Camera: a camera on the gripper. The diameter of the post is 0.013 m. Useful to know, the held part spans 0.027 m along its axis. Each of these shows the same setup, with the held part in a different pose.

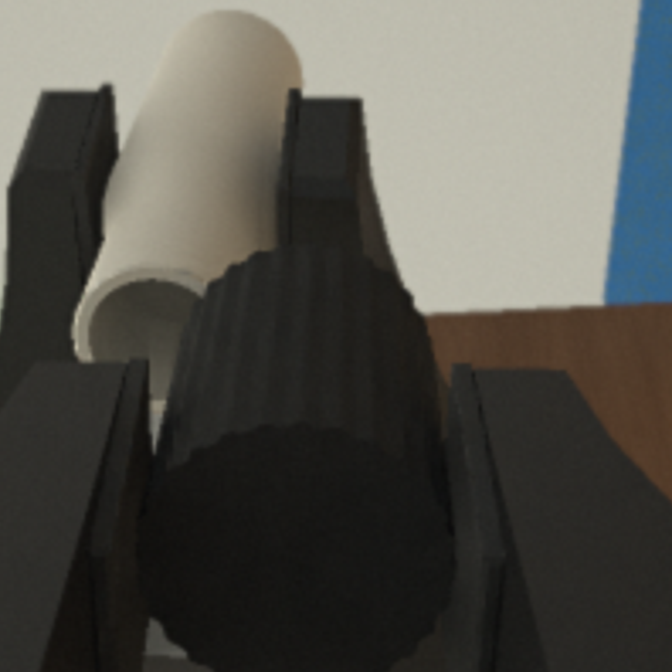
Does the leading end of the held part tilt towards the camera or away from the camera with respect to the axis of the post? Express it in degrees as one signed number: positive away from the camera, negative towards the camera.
+4

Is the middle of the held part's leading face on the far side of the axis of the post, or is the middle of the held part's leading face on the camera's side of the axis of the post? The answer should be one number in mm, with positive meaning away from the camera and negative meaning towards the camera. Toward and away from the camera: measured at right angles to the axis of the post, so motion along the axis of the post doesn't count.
-2.7

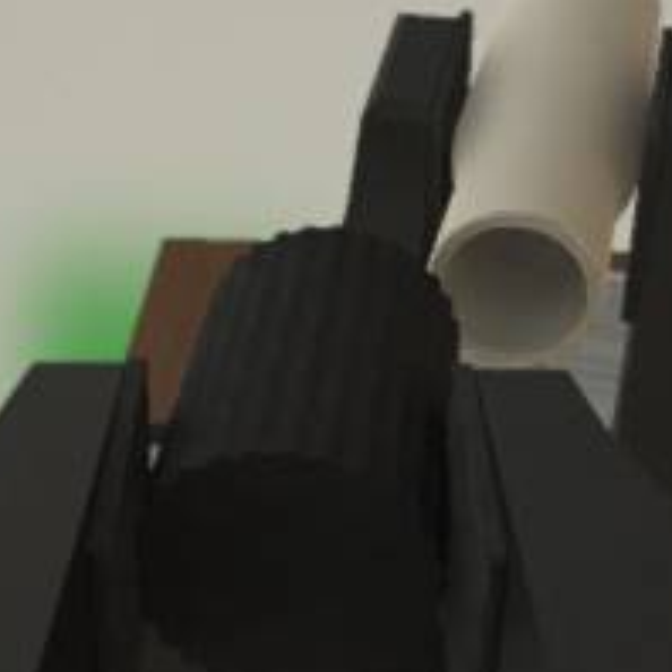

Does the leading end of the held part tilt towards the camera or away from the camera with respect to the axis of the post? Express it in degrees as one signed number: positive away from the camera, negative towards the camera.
+2

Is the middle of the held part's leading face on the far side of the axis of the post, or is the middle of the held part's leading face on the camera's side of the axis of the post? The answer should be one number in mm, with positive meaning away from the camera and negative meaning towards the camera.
+5.9

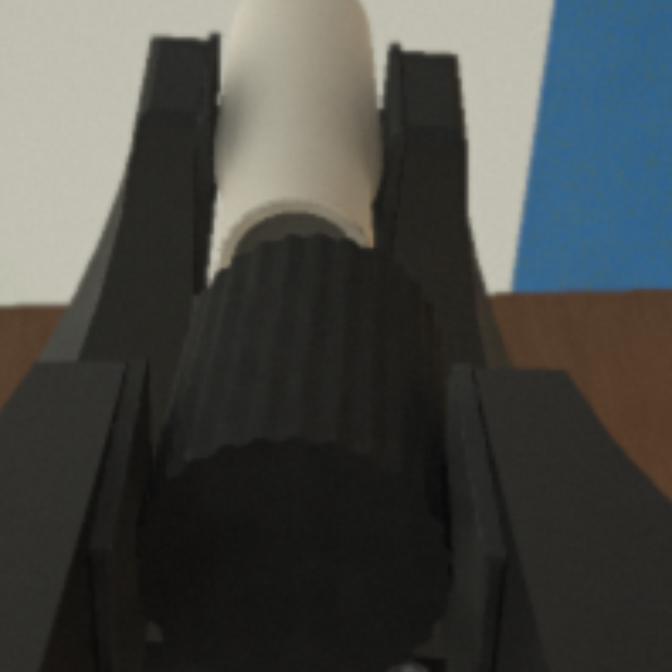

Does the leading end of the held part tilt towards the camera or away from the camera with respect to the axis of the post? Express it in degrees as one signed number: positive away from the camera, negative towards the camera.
+1

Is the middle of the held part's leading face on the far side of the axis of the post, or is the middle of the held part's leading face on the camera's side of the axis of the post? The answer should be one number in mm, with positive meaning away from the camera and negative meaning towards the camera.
+0.1

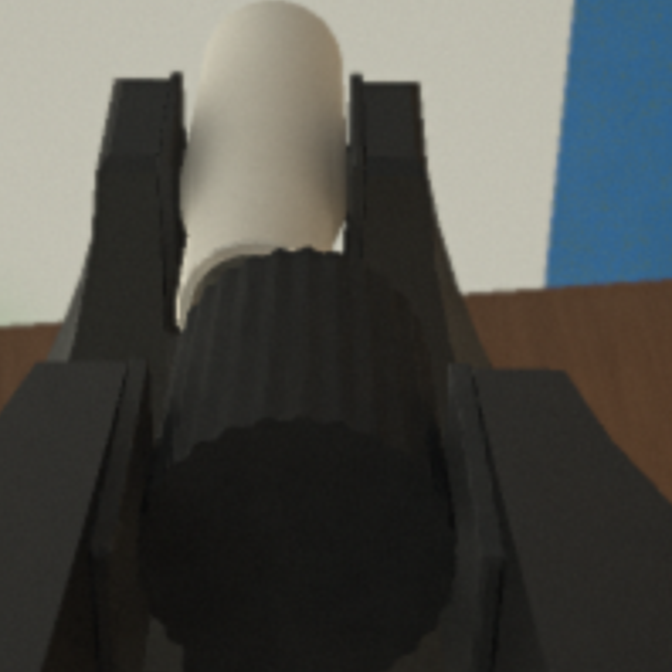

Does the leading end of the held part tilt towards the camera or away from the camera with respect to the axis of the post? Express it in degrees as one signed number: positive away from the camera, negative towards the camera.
+5

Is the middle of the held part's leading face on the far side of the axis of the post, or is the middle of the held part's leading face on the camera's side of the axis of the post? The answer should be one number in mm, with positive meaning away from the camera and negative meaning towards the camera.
-1.8

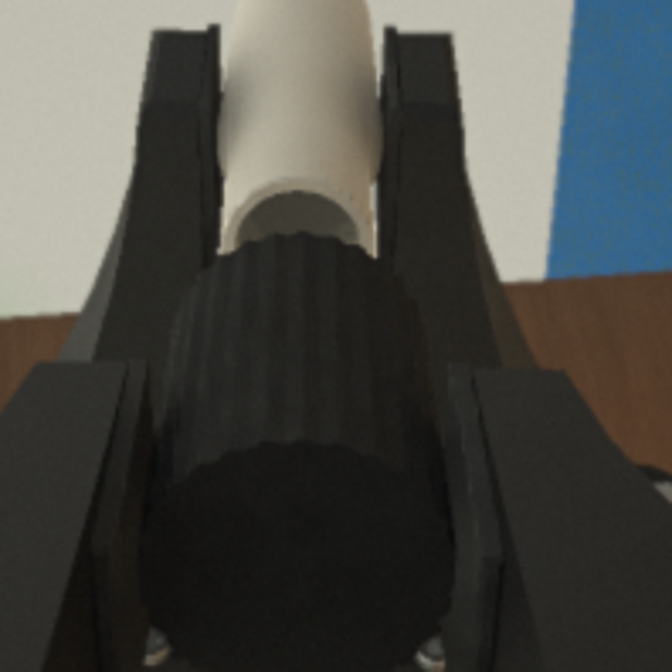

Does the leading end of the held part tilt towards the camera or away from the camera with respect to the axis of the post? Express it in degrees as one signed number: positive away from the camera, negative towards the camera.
0

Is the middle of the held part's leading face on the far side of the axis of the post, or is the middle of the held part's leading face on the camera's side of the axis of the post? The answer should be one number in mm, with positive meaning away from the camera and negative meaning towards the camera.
0.0

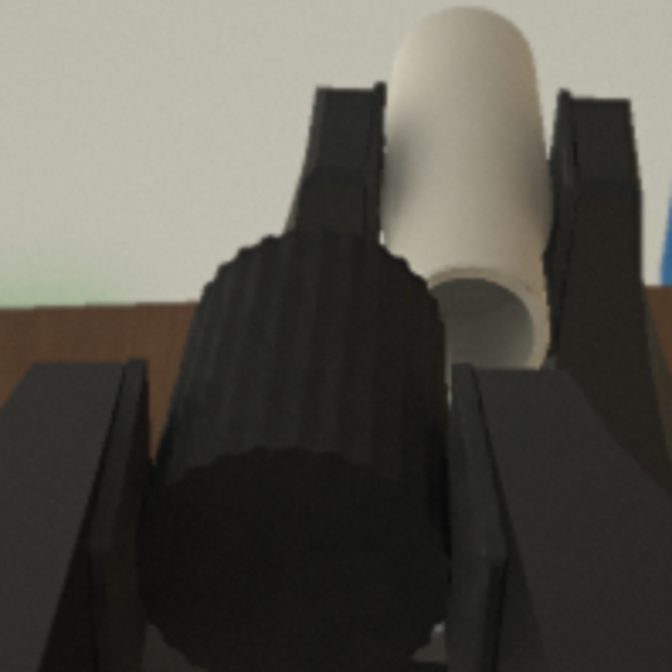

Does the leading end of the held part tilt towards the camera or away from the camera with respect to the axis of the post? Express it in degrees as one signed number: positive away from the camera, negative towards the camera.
-1

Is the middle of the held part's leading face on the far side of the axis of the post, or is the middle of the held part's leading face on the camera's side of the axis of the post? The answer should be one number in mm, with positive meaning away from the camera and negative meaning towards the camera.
-4.2

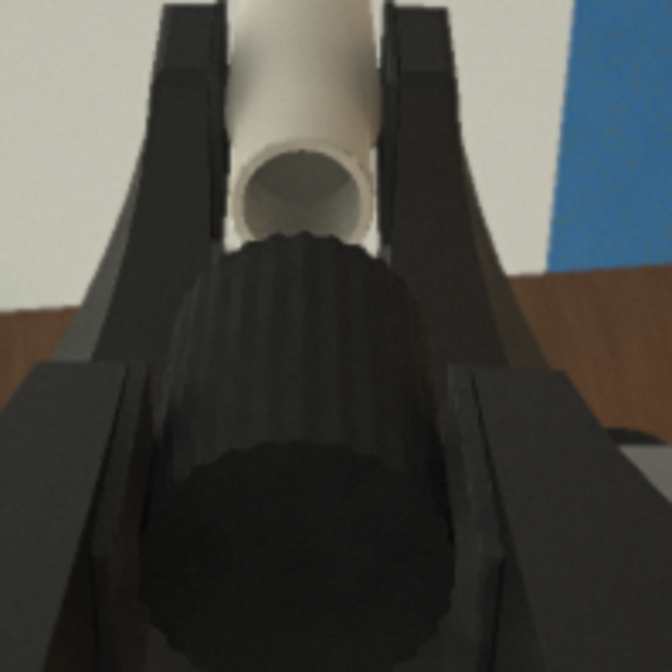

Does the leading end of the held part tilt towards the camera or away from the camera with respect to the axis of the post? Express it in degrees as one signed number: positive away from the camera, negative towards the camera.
0

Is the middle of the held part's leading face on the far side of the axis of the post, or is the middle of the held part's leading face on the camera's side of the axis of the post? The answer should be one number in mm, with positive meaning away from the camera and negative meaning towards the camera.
0.0

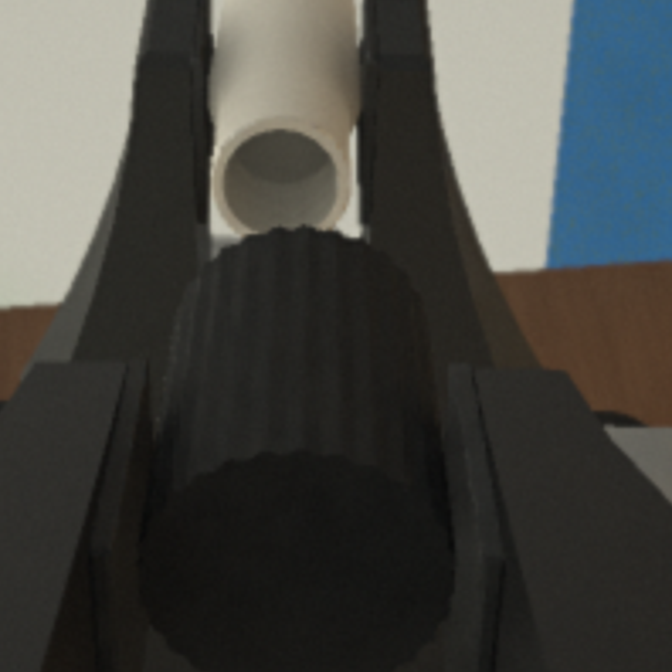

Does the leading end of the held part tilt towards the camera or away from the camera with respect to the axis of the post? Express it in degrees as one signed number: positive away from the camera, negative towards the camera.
-2

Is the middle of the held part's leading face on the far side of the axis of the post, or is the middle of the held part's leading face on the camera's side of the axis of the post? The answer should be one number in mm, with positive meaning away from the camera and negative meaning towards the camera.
-0.5
